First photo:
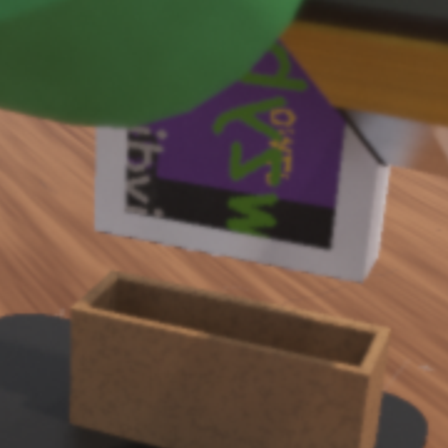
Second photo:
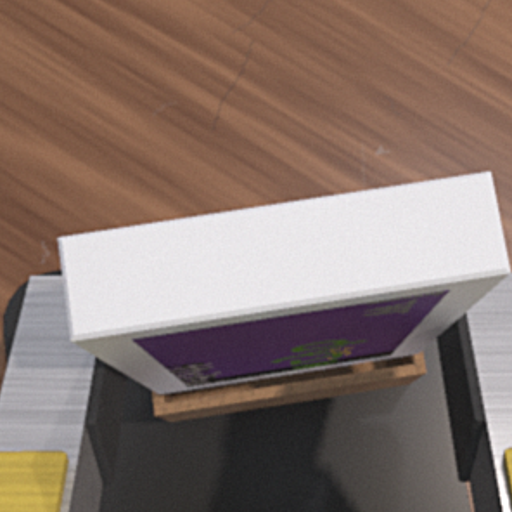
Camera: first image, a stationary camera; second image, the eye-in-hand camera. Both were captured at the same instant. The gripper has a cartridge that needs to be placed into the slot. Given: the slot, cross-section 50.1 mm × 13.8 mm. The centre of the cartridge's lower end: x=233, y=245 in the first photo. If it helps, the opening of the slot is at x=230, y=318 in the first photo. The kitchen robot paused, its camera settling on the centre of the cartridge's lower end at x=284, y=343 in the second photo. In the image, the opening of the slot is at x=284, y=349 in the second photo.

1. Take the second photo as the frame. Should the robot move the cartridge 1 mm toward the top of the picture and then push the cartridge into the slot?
Yes. It's already straight, so go ahead.
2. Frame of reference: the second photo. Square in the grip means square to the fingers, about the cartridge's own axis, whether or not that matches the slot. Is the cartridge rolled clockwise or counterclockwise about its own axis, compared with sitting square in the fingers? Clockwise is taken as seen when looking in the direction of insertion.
counterclockwise
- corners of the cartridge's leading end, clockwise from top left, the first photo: x=98, y=232, x=122, y=212, x=373, y=259, x=360, y=283
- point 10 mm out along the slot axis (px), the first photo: x=233, y=267
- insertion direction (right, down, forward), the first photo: [-0.04, 0.90, 0.43]
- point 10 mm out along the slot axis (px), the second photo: x=284, y=342
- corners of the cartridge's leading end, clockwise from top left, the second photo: x=154, y=335, x=404, y=296, x=414, y=351, x=162, y=391
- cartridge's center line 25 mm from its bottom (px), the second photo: x=284, y=321
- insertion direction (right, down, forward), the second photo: [0.00, 0.15, 0.99]
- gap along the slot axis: 14 mm
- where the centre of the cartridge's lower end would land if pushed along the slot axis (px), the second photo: x=284, y=353
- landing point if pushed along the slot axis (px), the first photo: x=228, y=320
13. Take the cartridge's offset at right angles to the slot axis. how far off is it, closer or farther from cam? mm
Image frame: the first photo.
closer, 1 mm
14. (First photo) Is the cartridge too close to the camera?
Yes.
